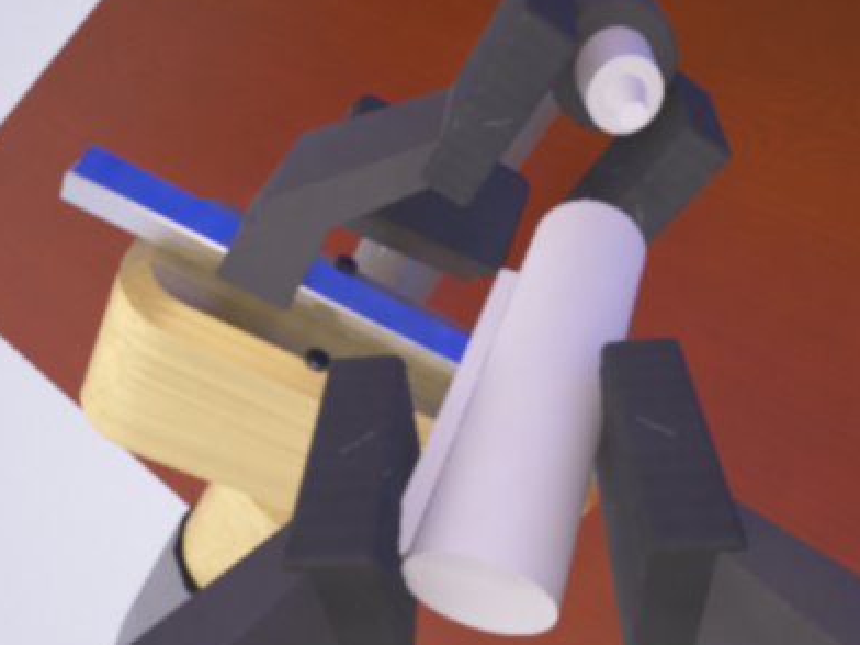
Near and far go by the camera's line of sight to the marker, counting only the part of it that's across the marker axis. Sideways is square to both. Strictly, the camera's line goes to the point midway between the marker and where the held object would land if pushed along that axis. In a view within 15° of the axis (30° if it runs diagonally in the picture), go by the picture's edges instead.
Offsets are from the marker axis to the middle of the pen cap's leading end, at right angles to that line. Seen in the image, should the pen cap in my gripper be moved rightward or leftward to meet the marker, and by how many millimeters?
Rightward, 11 mm
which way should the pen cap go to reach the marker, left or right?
right
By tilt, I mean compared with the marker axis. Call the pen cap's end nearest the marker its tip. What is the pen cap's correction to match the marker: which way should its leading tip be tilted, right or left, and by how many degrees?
Left, 19 degrees
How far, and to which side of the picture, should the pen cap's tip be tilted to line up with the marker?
19° to the left
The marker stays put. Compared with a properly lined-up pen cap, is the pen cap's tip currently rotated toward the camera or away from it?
The tip is rotated 2° toward the camera.
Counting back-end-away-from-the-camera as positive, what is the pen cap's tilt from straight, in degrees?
2 degrees
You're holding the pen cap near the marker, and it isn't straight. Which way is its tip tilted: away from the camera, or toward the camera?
toward
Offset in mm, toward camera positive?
-15 mm
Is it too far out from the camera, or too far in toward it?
Too far out from the camera, 15 mm.
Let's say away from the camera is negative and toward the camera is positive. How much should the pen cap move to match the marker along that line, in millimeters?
+15 mm
